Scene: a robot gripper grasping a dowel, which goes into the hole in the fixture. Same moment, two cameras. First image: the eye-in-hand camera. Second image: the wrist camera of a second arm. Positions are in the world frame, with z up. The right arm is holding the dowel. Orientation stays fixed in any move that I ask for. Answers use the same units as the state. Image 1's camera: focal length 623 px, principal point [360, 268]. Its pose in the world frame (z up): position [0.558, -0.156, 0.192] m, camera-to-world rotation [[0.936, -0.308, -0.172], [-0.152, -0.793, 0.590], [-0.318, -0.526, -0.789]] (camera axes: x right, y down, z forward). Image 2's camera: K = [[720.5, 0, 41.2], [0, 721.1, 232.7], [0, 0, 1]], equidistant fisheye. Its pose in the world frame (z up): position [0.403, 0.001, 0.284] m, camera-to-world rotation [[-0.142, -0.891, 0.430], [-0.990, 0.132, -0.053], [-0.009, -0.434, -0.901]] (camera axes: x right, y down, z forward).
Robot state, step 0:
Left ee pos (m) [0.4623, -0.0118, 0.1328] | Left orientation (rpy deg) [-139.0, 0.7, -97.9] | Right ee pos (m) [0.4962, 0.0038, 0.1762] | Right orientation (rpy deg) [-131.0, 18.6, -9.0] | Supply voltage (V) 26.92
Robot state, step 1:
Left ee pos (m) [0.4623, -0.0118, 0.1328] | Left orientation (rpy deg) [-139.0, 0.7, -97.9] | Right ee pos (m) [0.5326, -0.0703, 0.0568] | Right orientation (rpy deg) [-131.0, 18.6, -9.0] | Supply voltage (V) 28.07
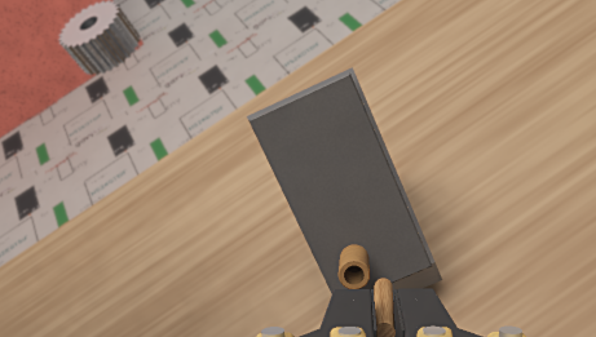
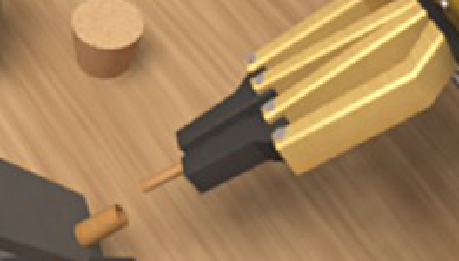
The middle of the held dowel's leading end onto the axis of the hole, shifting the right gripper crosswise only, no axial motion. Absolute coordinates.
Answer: [0.5247, -0.0688, 0.0598]
